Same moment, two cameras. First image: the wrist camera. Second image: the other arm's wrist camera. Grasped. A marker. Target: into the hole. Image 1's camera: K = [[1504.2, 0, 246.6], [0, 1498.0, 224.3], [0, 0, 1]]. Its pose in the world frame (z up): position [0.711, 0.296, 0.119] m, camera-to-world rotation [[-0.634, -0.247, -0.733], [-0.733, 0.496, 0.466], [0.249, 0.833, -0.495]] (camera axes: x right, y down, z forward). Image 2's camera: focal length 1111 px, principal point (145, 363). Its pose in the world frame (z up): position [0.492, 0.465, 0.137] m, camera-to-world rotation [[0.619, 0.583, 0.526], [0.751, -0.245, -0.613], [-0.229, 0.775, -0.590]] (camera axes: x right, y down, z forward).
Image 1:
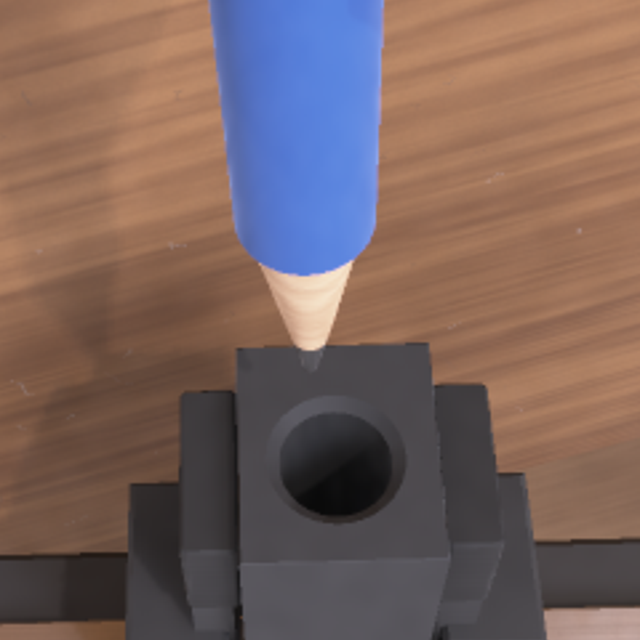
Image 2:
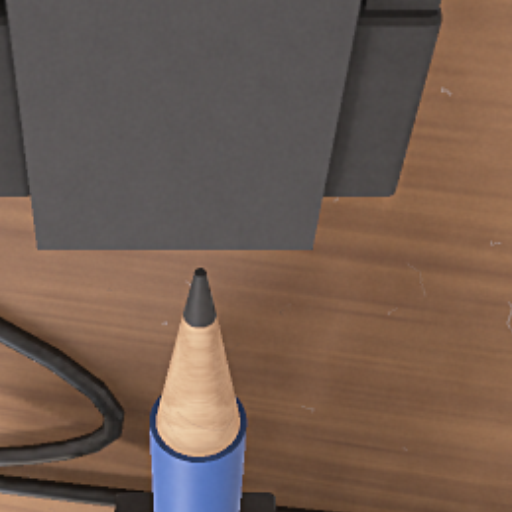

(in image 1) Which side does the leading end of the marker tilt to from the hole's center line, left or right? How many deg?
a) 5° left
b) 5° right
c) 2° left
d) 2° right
d

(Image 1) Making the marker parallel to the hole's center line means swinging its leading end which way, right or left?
Left

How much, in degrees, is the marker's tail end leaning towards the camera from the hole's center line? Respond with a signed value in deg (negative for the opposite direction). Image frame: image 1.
1

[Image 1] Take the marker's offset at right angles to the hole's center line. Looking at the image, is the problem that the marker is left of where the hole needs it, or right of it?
It's left of it.

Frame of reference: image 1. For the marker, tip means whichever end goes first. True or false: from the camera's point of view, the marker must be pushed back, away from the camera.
False

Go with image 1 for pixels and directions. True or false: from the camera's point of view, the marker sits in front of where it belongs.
False
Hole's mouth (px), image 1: (335, 458)
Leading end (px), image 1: (310, 367)
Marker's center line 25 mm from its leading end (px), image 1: (306, 264)
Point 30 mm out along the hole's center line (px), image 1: (342, 353)
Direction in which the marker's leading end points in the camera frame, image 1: [0.05, 0.53, 0.84]
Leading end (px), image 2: (200, 272)
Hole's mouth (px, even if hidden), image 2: (176, 145)
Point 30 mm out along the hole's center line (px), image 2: (171, 310)
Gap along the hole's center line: 24 mm
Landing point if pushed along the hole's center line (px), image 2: (209, 135)
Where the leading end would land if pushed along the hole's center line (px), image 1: (308, 449)

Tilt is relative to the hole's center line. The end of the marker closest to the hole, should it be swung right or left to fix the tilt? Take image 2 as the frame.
It should be swung right.
